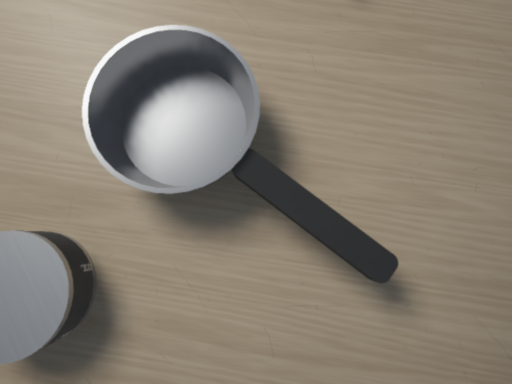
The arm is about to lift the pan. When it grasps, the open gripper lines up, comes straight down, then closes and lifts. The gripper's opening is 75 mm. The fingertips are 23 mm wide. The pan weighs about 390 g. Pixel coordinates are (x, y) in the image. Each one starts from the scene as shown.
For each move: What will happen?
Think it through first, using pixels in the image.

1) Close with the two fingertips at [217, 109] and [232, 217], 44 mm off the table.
Way in: clear.
Between the pads: nothing. They close 4 mm short of it.
Answer: The fingers miss it, and close on air.

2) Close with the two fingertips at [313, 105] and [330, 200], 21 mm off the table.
Way in: a finger hits the pan at [319, 201].
Answer: A finger hits the pan on the way in.
